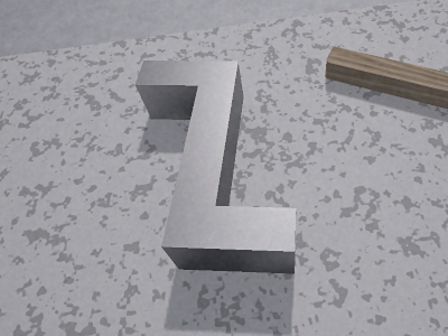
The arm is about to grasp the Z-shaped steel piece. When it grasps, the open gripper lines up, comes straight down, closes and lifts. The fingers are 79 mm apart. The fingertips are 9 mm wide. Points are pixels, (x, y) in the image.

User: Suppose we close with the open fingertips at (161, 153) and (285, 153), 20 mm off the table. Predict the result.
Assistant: It's held firmly, and lifts cleanly.
